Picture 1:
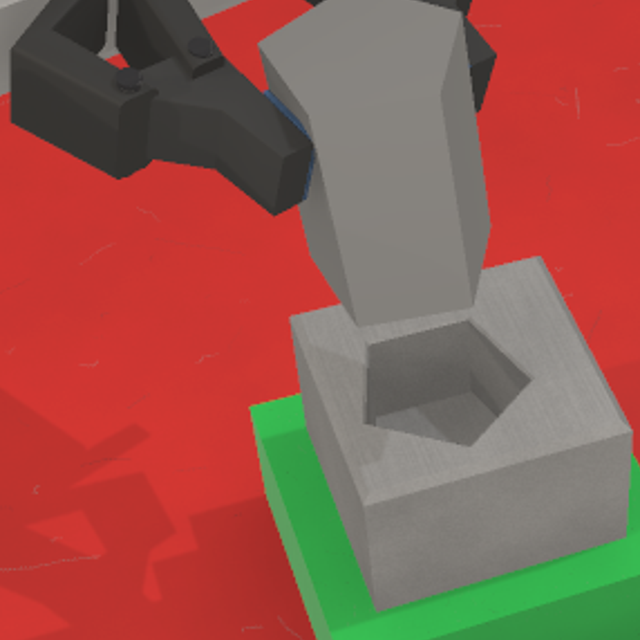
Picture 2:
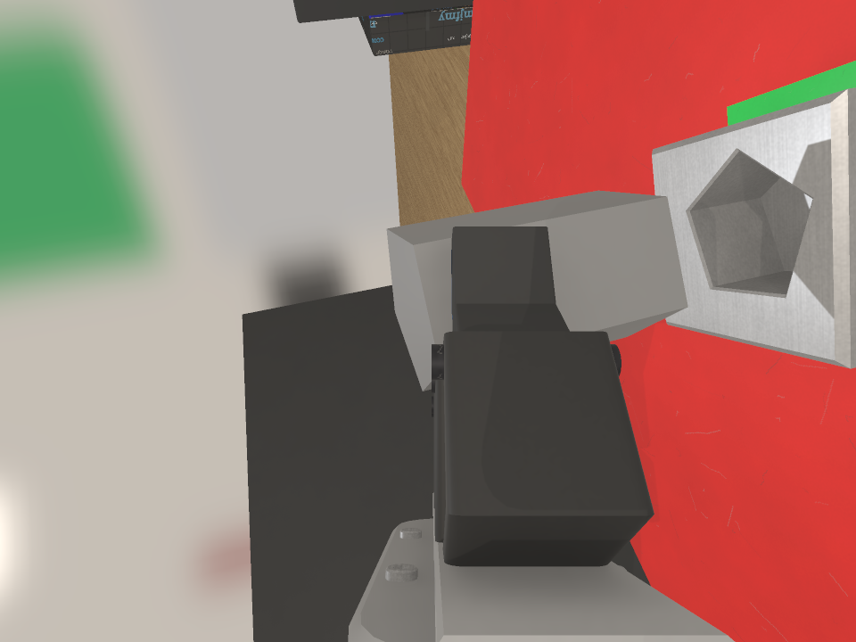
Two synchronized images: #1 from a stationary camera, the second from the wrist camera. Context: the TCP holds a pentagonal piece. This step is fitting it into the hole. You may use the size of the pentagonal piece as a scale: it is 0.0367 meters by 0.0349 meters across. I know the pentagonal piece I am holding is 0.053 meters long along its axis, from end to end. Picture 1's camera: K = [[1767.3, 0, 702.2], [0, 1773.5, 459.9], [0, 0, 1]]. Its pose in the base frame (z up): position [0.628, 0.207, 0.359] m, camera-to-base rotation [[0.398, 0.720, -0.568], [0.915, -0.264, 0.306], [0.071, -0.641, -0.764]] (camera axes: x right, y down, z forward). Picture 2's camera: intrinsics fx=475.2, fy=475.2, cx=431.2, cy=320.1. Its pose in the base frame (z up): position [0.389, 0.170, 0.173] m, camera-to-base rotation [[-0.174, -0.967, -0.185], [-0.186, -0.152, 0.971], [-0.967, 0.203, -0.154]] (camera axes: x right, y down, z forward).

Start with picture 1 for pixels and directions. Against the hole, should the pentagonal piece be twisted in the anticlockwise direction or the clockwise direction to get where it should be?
clockwise
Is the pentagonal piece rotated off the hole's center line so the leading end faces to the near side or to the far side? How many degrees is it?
Far side, 0.9°
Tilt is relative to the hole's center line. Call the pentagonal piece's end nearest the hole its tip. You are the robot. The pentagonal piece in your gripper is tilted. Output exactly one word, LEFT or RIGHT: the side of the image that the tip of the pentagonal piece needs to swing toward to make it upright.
LEFT
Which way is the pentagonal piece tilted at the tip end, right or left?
Right
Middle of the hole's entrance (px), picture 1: (440, 379)
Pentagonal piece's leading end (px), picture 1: (405, 262)
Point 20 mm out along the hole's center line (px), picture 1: (436, 314)
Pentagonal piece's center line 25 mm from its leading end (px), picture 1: (387, 168)
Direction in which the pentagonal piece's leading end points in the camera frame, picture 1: [0.01, 0.62, 0.78]
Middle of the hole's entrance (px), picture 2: (740, 230)
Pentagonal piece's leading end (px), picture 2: (628, 261)
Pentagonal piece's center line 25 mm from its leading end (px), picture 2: (532, 282)
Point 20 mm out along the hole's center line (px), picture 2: (671, 244)
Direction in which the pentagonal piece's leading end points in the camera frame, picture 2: [0.95, -0.22, 0.23]
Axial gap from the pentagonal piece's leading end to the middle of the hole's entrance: 3.6 cm
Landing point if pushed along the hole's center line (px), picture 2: (759, 234)
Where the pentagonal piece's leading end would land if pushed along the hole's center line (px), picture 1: (414, 382)
